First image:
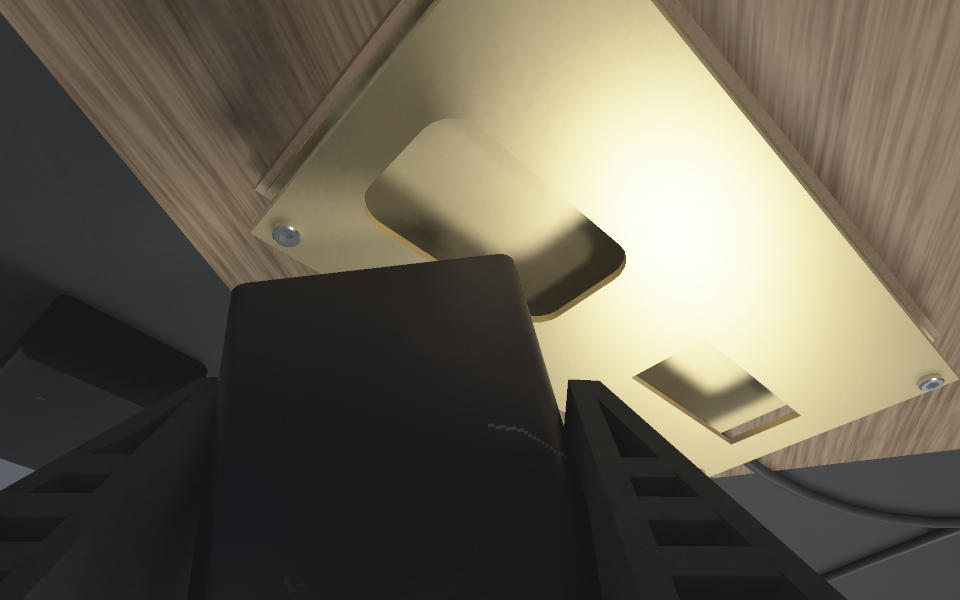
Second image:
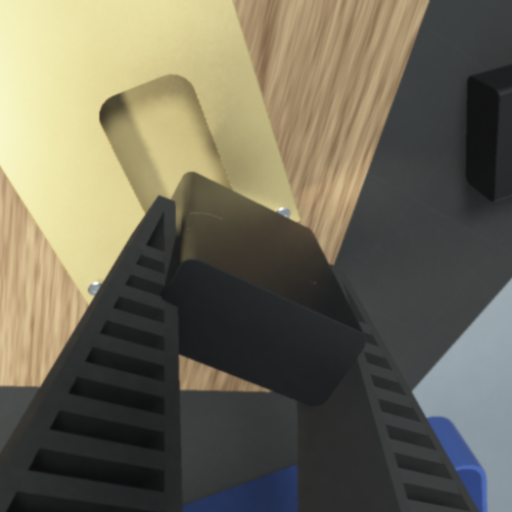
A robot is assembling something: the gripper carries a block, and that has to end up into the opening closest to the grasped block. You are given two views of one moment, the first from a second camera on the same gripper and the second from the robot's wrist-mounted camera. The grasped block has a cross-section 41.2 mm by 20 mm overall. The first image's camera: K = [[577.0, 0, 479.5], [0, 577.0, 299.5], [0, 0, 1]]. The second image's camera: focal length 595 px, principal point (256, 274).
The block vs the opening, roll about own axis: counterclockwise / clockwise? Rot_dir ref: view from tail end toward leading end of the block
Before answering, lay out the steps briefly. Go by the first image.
Across its leading end, its midline runs from (246, 328) to (512, 295)
Matched to the opening, that would run from (257, 259) to (478, 350)
So it's rolled about 42° counterclockwise
Answer: counterclockwise
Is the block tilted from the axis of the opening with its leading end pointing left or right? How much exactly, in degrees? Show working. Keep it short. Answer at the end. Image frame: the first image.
Leading end at (383, 311)
30 mm back along its center line: (398, 497)
If it were straight, that would be at (353, 494)
The difference has a component of 44.6 px right
At about 8.31 px/mm, that's 44.6 / 8.31 = 5.4 mm
Its tail end leans asin(5.4 / 30) = 10° that way, so its leading end points left
Answer: 10 degrees left
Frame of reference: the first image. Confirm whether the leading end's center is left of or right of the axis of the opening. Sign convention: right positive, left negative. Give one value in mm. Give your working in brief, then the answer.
Leading end at (383, 311), opening at (500, 236)
Gap along the axis ≈ 22.3 mm
Pushed straight in, it lands at (397, 222)
Its miss has a component of 103.7 px left
Scale that way ≈ 5.41 px/mm
Offset = 103.7 / 5.41 = 19.2 mm
Answer: -19.2
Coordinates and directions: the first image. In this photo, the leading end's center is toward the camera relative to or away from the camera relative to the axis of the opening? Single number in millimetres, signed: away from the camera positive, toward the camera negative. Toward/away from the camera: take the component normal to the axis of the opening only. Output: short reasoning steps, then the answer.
The first image: leading end at (383, 311), opening at (500, 236)
The second image: leading end at (237, 231), opening at (172, 164)
Let g be the gap along the axis, d the offset away from the first image's camera, and s the offset to the right in the first image
s ≈ -19.1 mm
In the first image it looks 10.9 mm out along the axis: 0.64 g + 0.76 d + 0.11 s = 10.9
In the second image it looks 22.5 mm out along the axis: 0.4 g - 0.65 d - 0.65 s = 22.5
Solving: g = 22.4 mm, d = -1.7 mm
Answer: -1.7
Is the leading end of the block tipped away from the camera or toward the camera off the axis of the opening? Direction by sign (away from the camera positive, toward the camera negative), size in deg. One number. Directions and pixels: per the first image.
-2
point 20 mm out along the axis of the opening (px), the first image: (503, 315)
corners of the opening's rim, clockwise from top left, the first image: (449, 101), (640, 262), (536, 331), (348, 208)
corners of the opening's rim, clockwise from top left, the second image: (90, 104), (186, 66), (242, 214), (160, 246)
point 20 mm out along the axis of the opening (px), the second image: (180, 193)
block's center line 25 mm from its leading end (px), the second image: (245, 269)
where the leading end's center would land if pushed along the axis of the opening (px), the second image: (223, 196)
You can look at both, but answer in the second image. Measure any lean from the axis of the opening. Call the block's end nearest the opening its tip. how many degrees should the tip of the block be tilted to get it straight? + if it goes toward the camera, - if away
+9°
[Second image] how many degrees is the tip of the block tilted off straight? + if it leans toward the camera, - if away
-9°
